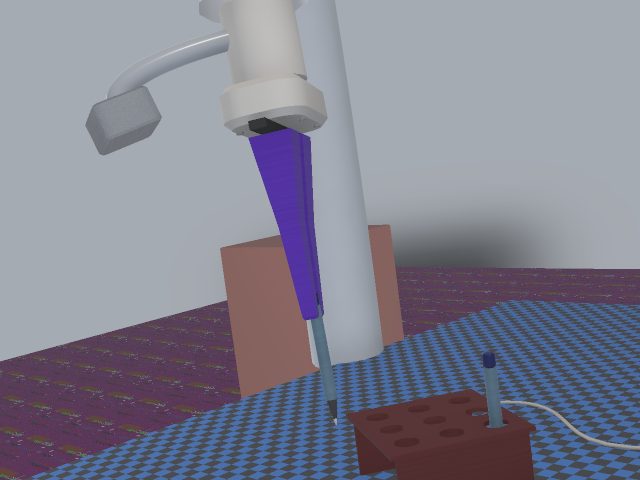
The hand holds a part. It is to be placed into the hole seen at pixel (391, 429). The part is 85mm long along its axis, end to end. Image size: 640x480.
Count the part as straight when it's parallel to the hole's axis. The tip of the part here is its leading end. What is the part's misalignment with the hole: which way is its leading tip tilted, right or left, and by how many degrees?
Right, 3 degrees
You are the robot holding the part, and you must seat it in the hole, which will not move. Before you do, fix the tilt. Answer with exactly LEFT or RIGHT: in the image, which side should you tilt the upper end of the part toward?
RIGHT
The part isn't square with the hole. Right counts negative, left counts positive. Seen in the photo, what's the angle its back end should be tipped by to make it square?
-3°
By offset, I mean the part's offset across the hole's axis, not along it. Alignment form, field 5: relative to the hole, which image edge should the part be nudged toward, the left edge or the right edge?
Right edge
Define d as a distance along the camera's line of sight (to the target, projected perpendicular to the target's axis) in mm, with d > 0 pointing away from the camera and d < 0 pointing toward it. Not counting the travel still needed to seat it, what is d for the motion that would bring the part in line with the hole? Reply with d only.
-17
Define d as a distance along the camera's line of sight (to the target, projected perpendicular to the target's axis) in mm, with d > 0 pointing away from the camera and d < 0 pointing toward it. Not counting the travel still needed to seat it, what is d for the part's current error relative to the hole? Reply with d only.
17
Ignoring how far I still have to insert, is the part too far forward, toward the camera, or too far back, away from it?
It's too far back.
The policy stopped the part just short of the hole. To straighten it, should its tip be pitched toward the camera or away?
Its tip should be pitched away from the camera.
